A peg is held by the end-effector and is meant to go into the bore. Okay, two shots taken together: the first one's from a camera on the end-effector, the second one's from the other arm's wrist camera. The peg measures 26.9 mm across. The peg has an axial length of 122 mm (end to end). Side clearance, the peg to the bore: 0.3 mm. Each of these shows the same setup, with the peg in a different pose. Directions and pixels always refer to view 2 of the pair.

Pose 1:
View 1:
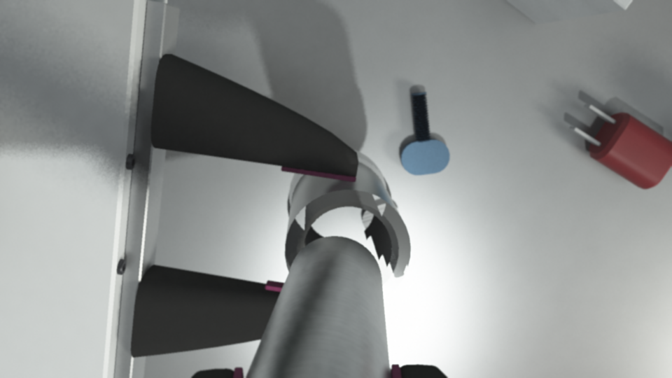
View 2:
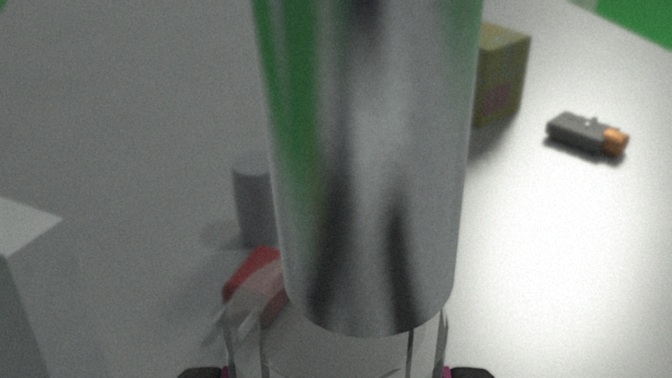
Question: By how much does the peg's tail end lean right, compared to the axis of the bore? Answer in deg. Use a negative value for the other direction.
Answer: -2

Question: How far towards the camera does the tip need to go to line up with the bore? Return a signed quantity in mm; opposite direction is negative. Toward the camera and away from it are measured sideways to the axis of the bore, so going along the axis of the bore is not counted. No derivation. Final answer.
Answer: -3.3
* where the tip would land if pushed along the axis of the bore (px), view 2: (366, 330)
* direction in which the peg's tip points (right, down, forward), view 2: [0.04, 0.79, 0.61]

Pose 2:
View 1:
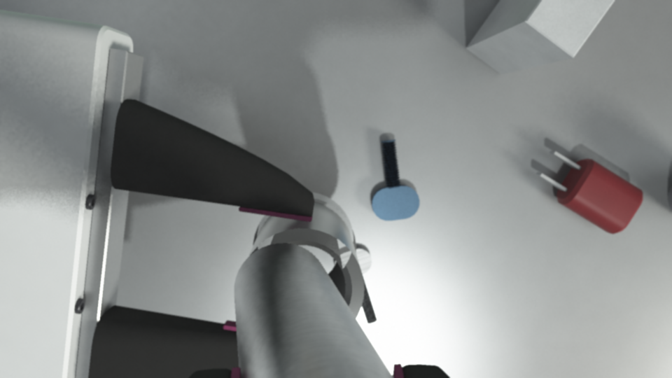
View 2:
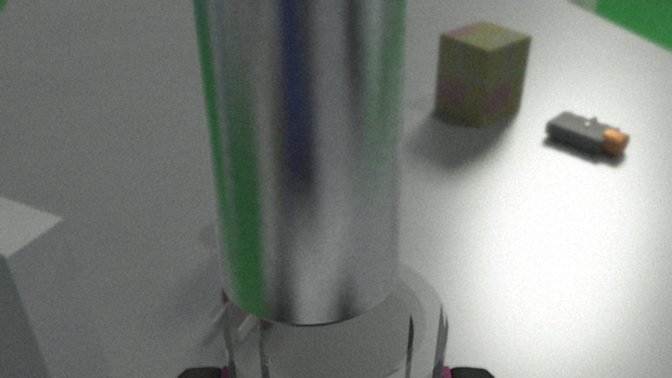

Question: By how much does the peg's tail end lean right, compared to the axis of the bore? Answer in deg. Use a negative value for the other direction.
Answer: -1

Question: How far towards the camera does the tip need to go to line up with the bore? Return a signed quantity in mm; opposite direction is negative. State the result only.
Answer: -6.4
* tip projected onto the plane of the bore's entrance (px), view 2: (312, 344)
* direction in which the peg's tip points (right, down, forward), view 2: [0.01, 0.91, 0.42]

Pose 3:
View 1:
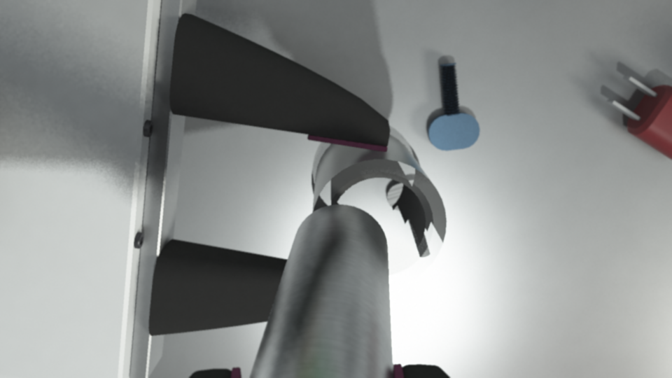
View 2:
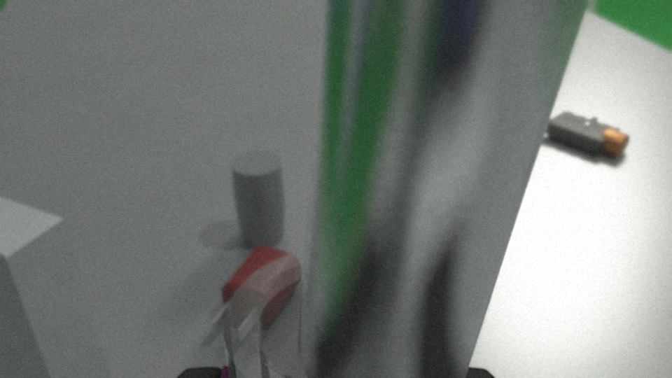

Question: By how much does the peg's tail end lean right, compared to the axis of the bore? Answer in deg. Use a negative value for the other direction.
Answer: 5

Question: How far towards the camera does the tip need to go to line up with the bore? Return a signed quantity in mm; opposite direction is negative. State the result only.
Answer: -9.7
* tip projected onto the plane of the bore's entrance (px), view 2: (380, 360)
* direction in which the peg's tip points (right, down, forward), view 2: [-0.09, 0.80, 0.59]

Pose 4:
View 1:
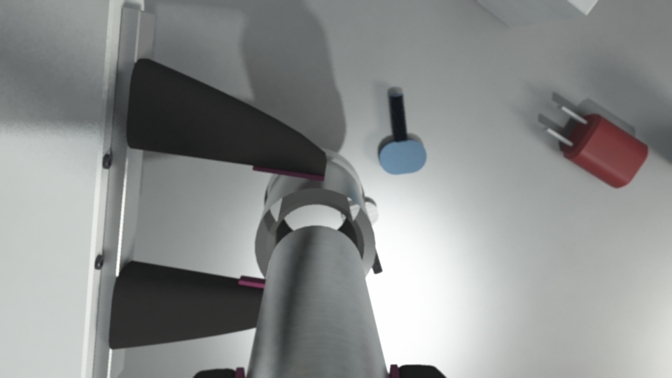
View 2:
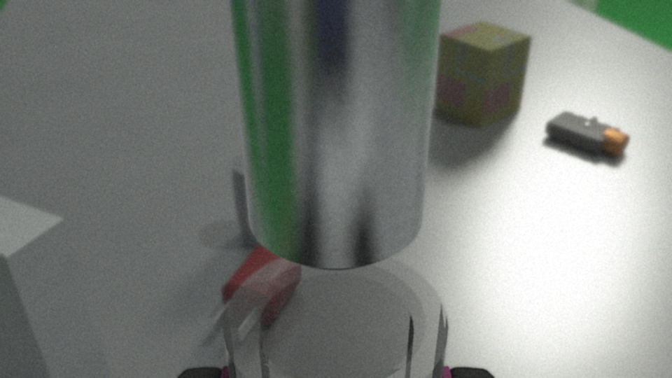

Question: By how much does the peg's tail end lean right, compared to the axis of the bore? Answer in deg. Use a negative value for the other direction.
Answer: 0

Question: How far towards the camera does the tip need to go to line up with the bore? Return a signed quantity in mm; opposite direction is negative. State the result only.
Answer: 0.0
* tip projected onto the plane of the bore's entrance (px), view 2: (335, 316)
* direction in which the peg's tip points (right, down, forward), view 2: [0.00, 0.84, 0.54]

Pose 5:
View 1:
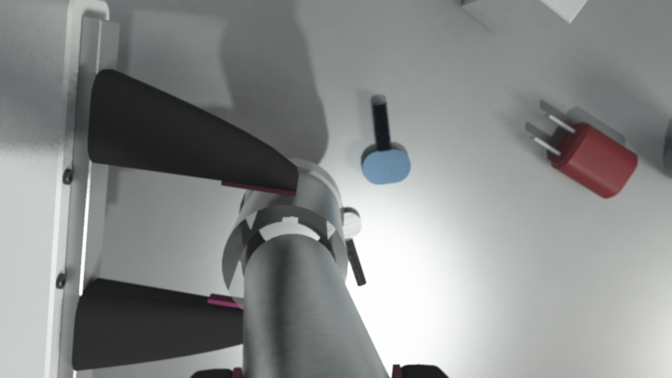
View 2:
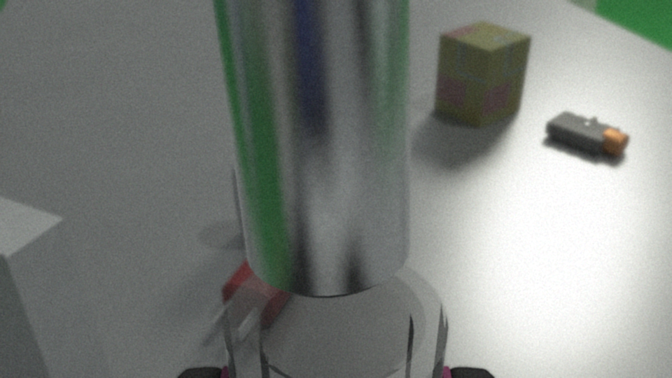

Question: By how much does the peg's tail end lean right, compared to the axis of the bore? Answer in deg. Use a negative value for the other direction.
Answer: -3

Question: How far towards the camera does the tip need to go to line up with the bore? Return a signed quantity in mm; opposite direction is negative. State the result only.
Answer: 2.0
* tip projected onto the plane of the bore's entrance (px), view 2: (329, 308)
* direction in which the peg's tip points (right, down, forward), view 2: [0.05, 0.89, 0.46]
